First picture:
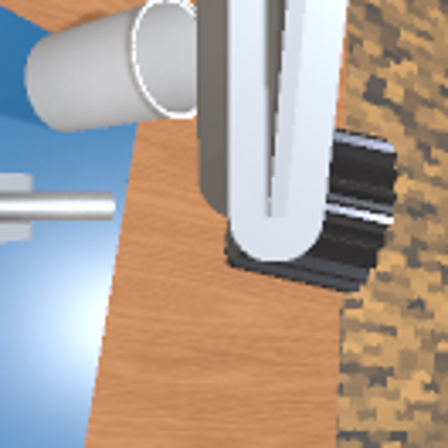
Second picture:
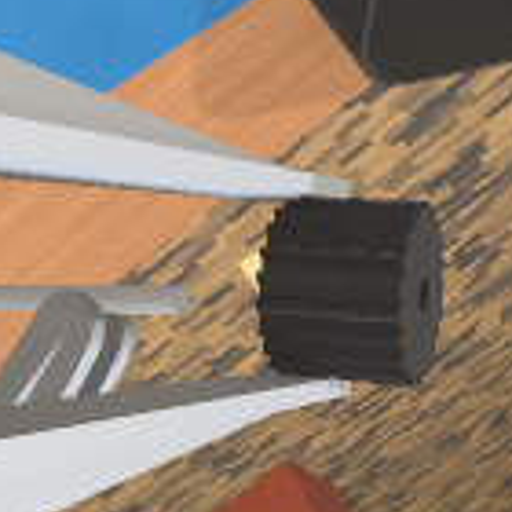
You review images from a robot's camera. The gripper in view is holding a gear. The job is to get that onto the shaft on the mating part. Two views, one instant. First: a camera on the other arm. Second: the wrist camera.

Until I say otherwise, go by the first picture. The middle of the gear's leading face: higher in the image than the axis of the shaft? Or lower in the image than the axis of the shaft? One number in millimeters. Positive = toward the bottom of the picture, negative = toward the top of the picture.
-3

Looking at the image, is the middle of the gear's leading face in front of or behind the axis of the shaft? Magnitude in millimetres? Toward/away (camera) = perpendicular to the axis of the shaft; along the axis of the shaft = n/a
Behind, 2 mm

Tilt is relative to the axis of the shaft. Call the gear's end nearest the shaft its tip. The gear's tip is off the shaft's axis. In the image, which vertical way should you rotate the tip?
Down

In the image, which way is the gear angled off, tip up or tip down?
Tip up
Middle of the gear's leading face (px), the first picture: (245, 189)
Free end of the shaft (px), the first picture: (112, 206)
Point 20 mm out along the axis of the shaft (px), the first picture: (215, 206)
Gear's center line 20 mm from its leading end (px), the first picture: (346, 211)
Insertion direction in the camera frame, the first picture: [-1.00, 0.00, 0.03]
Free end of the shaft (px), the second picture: (181, 300)
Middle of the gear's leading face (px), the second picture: (290, 285)
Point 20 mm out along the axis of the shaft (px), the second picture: (269, 302)
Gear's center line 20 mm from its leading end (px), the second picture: (401, 292)
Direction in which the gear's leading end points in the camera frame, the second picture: [-0.94, -0.06, 0.32]
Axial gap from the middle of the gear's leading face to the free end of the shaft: 26 mm
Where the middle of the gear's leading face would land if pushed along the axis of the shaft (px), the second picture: (172, 284)
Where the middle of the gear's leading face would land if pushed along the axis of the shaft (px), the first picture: (111, 189)

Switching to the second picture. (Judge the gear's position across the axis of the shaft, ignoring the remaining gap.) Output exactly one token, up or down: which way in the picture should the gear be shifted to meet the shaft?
down
